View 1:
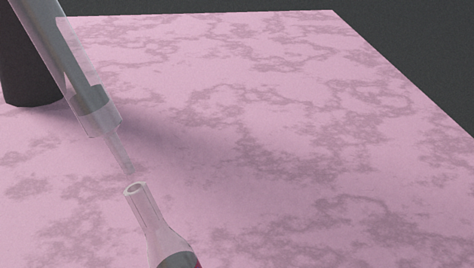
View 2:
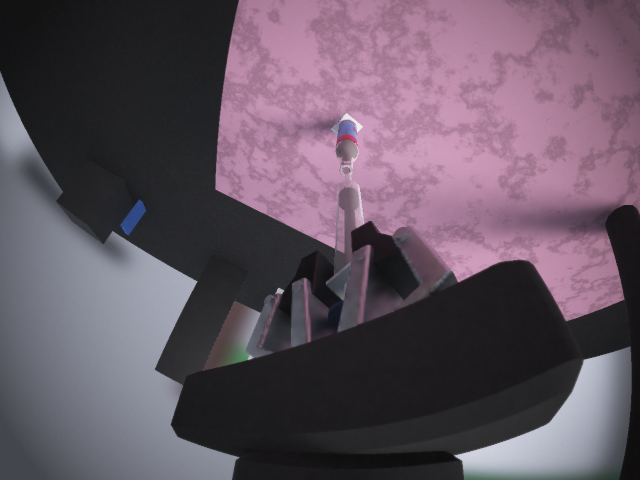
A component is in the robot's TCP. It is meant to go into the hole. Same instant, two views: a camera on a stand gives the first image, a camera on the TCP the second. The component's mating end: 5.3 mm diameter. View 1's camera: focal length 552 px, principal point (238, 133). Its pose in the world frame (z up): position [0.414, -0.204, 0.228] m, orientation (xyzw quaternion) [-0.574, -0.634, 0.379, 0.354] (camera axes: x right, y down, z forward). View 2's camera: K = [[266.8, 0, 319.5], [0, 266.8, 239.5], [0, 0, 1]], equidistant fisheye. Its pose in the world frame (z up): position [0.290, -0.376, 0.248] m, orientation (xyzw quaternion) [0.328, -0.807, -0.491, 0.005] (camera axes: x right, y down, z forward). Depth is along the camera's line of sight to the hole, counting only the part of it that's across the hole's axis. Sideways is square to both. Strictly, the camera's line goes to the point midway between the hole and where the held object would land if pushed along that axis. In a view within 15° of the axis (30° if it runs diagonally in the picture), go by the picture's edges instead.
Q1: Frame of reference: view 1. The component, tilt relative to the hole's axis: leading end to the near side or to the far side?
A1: near side
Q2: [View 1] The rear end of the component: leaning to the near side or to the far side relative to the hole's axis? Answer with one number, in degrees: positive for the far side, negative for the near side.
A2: 2
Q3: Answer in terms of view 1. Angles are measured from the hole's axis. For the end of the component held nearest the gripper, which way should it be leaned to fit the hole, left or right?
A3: right
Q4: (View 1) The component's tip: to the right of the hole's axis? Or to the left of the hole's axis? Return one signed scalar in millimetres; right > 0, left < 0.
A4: 1.4
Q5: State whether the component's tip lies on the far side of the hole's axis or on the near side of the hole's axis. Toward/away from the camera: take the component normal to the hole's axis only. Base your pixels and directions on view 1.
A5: far side
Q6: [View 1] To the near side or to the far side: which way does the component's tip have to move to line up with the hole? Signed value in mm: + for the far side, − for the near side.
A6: -1.7
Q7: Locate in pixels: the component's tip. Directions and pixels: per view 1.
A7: (130, 172)
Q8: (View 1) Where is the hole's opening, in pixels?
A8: (134, 187)
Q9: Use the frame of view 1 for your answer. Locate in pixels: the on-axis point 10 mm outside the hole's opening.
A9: (123, 166)
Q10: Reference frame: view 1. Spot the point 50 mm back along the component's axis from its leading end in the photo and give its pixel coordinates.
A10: (64, 55)
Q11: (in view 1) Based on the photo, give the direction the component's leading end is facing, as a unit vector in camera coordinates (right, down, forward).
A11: [0.38, 0.84, 0.39]
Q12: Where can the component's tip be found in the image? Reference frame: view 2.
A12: (347, 176)
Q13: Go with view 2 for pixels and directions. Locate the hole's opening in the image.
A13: (346, 170)
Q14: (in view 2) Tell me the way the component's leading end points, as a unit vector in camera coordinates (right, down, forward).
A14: [0.07, -0.61, 0.79]
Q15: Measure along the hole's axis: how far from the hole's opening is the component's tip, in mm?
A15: 5.7 mm
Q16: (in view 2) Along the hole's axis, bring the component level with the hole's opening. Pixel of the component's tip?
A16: (348, 172)
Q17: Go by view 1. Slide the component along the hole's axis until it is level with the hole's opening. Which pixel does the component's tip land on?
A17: (136, 184)
